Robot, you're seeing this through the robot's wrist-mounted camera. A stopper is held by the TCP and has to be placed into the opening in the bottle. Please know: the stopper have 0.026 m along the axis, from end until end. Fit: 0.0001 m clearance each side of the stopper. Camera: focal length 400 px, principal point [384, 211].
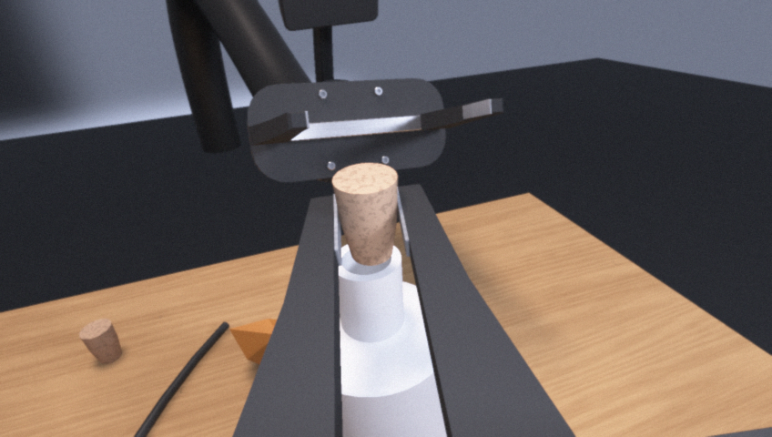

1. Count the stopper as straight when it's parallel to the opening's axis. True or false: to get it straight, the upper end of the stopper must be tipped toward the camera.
False
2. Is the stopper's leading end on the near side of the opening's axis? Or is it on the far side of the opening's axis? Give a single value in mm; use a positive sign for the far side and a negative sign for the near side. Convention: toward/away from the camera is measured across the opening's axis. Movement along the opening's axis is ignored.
-9
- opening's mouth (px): [366, 258]
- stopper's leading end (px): [371, 252]
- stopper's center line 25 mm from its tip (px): [365, 182]
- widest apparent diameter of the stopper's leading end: 41 px
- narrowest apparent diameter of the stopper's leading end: 26 px
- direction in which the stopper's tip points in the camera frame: [0.06, 0.84, 0.54]
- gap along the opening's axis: 9 mm
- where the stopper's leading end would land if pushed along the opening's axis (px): [374, 273]
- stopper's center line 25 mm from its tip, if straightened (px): [365, 179]
